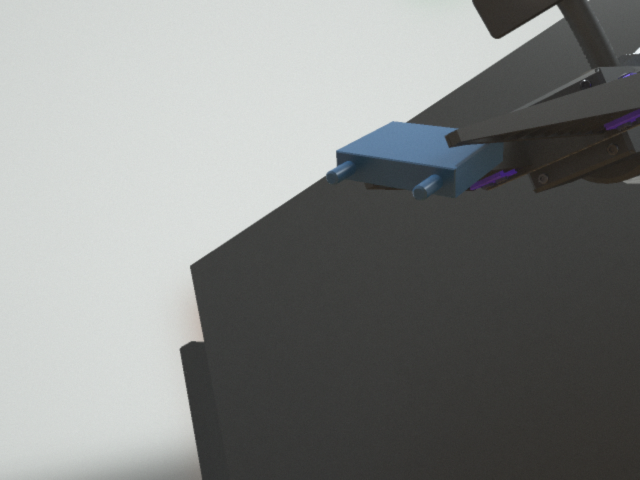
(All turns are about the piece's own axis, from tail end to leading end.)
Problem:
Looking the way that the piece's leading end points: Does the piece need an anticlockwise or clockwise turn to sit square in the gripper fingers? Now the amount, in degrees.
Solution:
Clockwise, 32 deg
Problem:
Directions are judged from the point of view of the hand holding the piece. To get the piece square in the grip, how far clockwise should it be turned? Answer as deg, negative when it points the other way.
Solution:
32
